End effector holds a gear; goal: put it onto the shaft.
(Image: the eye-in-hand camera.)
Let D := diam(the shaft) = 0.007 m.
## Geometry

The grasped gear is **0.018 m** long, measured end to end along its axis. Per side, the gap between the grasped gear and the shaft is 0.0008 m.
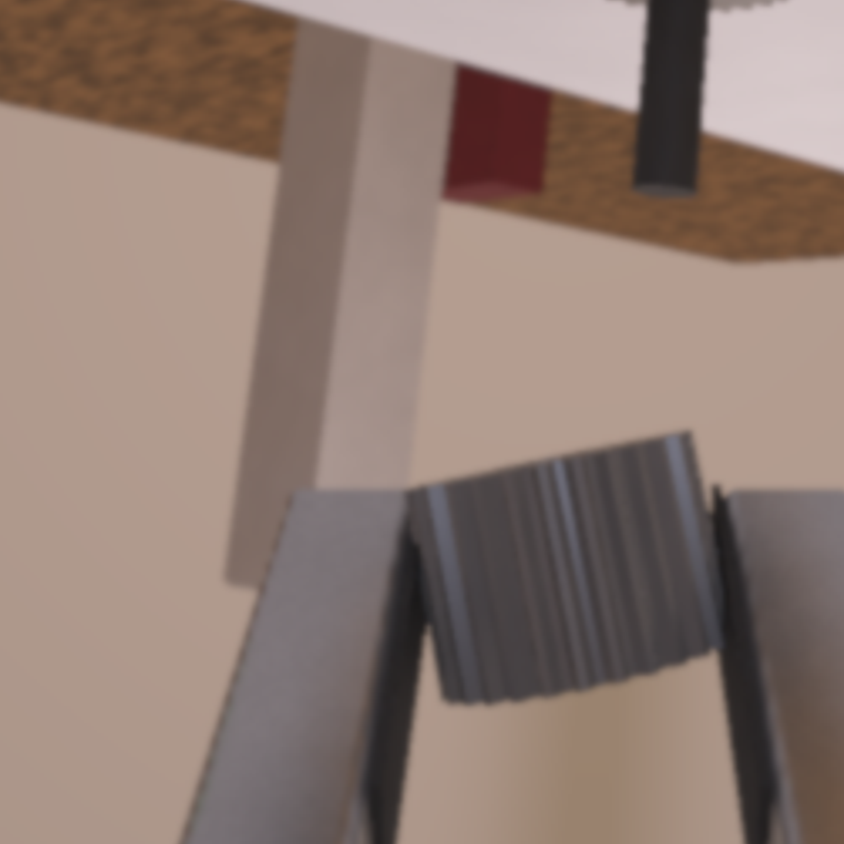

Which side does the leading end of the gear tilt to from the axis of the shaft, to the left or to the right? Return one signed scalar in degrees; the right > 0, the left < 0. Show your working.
Leading end at (548, 459)
10 mm back along its center line: (570, 571)
If it were straight, that would be at (537, 573)
The difference has a component of 31.9 px to the right
At about 11.15 px/mm, that's 31.9 / 11.15 = 2.9 mm
Its back end leans asin(2.9 / 10) = 17° that way, so its leading end points to the left
So: -17
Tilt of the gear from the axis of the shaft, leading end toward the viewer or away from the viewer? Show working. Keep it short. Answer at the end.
If it were straight, the gear would be seen about 89° from end-on
It's seen about 91° from end-on
Its back end leans 91 - 89 = 2° away from the viewer, so its leading end points toward the viewer
So: Toward
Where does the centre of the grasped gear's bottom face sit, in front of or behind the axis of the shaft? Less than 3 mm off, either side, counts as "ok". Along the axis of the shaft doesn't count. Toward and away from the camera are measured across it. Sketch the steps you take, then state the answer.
Leading end at (548, 459), shaft at (663, 192)
Gap along the axis ≈ 28.8 mm
Pushed straight on, it lands at (576, 150)
Its miss has a component of 33.5 px toward the viewer
Scale that way ≈ 1.9 px/mm
Offset = 33.5 / 1.9 = 17.6 mm
So: In front
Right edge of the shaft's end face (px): (697, 194)
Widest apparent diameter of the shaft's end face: 66 px
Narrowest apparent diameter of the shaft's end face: 12 px
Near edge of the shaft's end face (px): (665, 185)
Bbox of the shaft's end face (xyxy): [630, 185, 697, 198]
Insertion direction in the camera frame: [0.09, -0.97, 0.23]
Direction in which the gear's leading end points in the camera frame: [-0.20, -0.96, 0.19]
